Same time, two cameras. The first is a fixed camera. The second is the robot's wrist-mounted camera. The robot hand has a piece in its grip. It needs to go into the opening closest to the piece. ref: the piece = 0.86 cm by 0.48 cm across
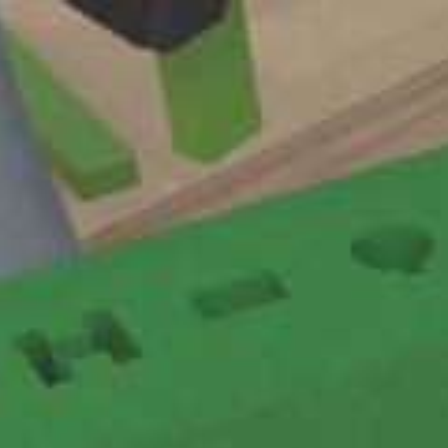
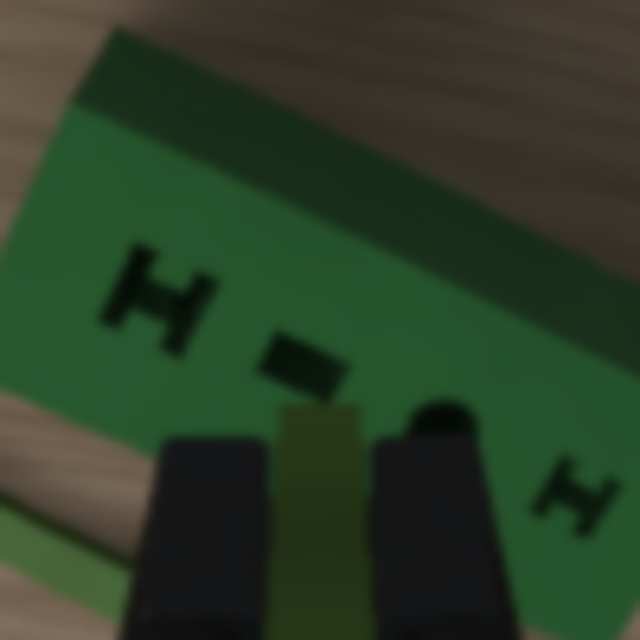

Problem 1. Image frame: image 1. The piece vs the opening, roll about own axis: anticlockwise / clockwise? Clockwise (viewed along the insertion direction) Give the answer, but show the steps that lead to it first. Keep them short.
Across its leading end, its midline runs from [204, 139] to [234, 149]
Matched to the opening, that would run from [212, 136] to [227, 152]
So it's rolled about 27° anticlockwise
Final answer: Anticlockwise
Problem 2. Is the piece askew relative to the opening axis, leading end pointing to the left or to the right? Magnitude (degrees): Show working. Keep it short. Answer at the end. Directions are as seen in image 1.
Leading end at [219, 144]
10 mm back along its center line: [204, 56]
If it were straight, that would be at [204, 56]
The difference has a component of 0.0 px to the right
At about 10.02 px/mm, that's 0.0 / 10.02 = 0.0 mm
Its tail end leans asin(0.0 / 10) = 0° that way
Final answer: 0°
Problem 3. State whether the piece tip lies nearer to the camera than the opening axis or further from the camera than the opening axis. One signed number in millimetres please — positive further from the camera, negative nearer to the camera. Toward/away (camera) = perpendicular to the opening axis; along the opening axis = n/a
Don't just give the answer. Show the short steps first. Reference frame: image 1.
Image 1: leading end at [219, 144], opening at [238, 296]
Image 2: leading end at [320, 423], opening at [303, 368]
Let g be the gap along the axis, d the offset away from image 1's camera, and s the offset to the right in image 1
s ≈ 0.8 mm
In image 1 it looks 15.4 mm out along the axis: 0.85 g + 0.53 d = 15.4
In image 2 it looks 5.7 mm out along the axis: 0.38 g - 0.67 d + 0.64 s = 5.7
Solving: g = 17.0 mm, d = 1.9 mm
Final answer: +1.9
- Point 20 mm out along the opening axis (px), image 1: [209, 128]
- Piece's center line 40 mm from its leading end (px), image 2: [319, 622]
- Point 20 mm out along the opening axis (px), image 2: [301, 442]
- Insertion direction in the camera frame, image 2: [0.00, -0.46, 0.89]
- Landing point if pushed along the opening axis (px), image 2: [320, 361]
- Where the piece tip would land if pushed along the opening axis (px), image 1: [244, 285]
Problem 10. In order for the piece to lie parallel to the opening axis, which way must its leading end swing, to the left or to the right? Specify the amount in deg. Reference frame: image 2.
0°
